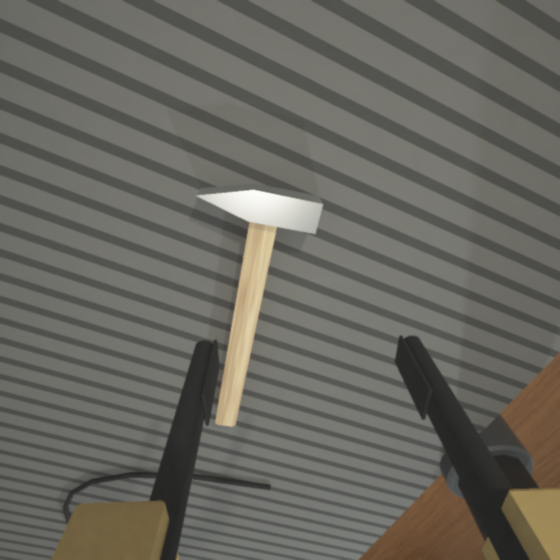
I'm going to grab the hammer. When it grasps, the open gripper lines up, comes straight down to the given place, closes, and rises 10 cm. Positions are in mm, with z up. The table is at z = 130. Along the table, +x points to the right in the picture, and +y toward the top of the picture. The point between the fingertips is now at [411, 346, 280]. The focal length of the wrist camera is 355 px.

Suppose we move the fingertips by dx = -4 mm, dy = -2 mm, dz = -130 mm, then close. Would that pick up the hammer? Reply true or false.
false

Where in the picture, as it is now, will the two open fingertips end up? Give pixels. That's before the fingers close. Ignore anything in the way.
[237, 232] and [329, 231]

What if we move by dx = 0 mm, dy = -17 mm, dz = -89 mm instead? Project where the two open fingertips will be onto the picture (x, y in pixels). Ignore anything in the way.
[239, 279] and [344, 277]

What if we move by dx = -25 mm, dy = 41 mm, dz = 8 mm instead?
[112, 257] and [339, 252]

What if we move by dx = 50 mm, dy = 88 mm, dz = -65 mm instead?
[345, 73] and [500, 72]

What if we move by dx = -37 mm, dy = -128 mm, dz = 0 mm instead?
[165, 552] and [287, 547]

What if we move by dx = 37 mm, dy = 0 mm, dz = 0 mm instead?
[322, 351] and [498, 346]

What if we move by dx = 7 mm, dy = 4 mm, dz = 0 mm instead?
[238, 342] and [418, 338]

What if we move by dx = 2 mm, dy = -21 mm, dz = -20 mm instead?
[233, 361] and [378, 357]

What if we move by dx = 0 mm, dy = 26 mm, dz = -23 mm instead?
[220, 257] and [387, 254]
